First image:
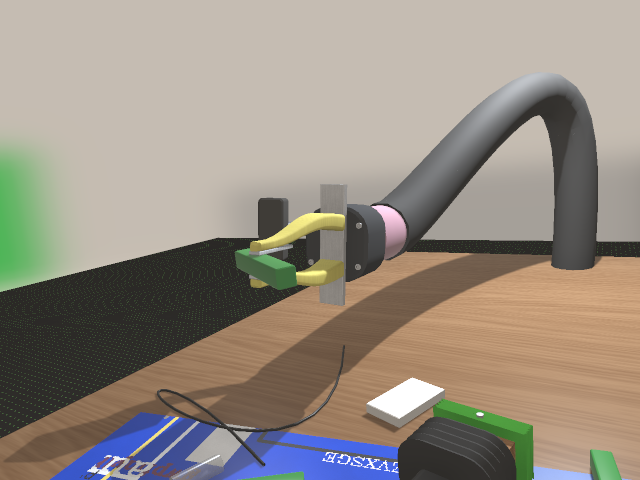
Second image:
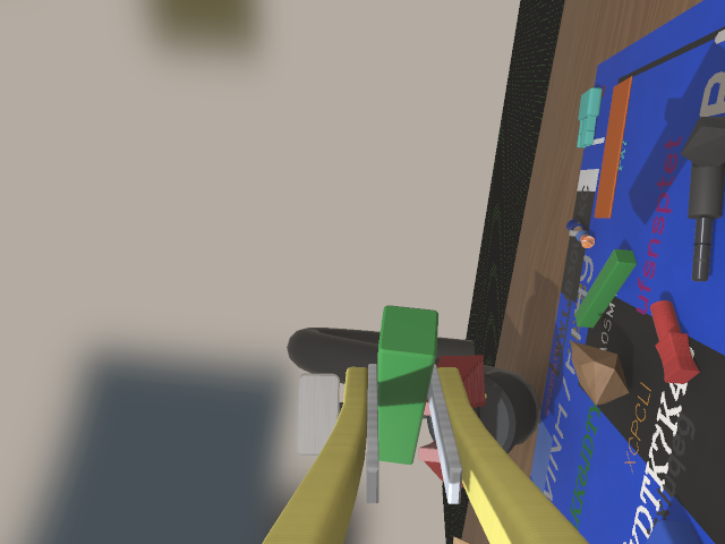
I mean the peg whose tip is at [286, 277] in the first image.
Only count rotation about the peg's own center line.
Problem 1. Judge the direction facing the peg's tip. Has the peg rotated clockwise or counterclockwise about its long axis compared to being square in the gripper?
Counterclockwise

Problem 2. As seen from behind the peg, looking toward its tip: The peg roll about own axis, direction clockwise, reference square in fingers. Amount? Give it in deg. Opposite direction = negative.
7

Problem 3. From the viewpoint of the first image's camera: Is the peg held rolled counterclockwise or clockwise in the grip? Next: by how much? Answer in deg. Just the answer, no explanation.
Counterclockwise, 7 degrees

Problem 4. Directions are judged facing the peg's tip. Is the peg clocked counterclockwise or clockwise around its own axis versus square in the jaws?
Counterclockwise
